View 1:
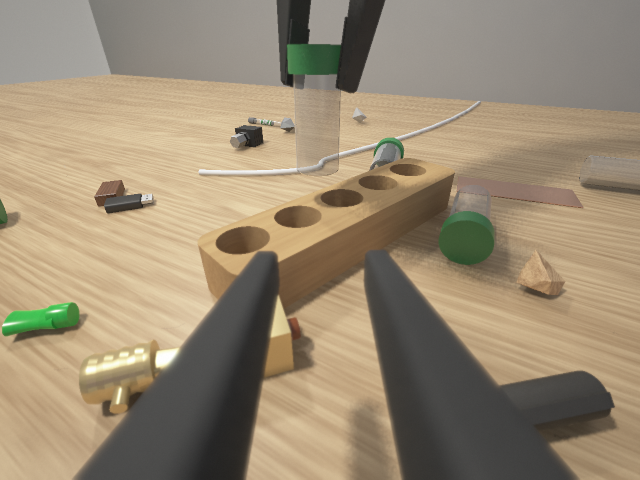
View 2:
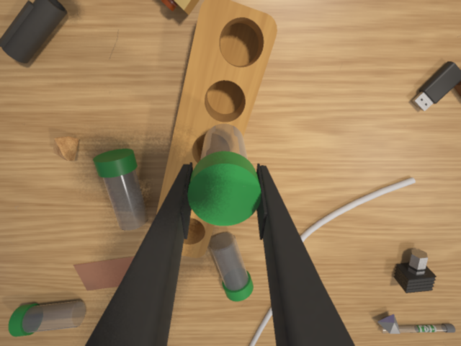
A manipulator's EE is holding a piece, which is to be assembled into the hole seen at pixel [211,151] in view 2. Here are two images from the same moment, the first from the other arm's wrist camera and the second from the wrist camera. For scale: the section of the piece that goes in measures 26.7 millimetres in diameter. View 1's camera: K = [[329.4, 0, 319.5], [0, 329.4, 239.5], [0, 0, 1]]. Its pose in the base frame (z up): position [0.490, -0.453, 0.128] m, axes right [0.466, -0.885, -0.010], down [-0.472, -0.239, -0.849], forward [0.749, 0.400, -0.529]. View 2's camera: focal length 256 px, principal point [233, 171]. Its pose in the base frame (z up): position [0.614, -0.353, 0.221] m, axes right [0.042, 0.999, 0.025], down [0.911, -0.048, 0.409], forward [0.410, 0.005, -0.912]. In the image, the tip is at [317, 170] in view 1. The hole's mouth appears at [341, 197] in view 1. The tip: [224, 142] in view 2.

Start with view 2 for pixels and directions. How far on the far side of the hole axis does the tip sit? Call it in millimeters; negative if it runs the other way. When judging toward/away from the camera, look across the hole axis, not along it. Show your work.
View 2: tip at [224, 142], hole at [211, 151]
View 1: tip at [317, 170], hole at [341, 197]
Let g be the gap along the axis, d the offset away from view 2's camera, and s the offset to the right in view 2
s ≈ 8.6 mm
In view 2 it looks -7.6 mm out along the axis: 0.34 g + 0.94 d - 0.06 s = -7.6
In view 1 it looks 16.9 mm out along the axis: 0.91 g + 0.35 d + 0.23 s = 16.9
Solving: g = 22.4 mm, d = -15.6 mm
Final answer: -15.6
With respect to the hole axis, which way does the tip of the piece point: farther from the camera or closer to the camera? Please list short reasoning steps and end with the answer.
Tip at [224, 142]
50 mm back along its center line: [224, 176]
If it were straight, that would be at [223, 173]
The difference has a component of 3.7 px farther from the camera
At about 1.82 px/mm, that's 3.7 / 1.82 = 2.0 mm
Its back end leans asin(2.0 / 50) = 2° that way, so its tip points closer to the camera
Final answer: Closer
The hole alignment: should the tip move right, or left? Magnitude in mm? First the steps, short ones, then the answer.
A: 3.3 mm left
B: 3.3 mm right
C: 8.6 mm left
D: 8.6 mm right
Tip at [224, 142], hole at [211, 151]
Gap along the axis ≈ 22.4 mm
Pushed straight in, it lands at [224, 133]
Its miss has a component of 11.3 px right
Scale that way ≈ 1.31 px/mm
Offset = 11.3 / 1.31 = 8.6 mm
Final answer: C
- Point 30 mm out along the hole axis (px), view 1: [343, 154]
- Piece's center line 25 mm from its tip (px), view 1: [317, 129]
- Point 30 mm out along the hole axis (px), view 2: [208, 166]
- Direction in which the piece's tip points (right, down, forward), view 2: [-0.04, -0.45, 0.89]
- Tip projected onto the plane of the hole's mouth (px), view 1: [318, 202]
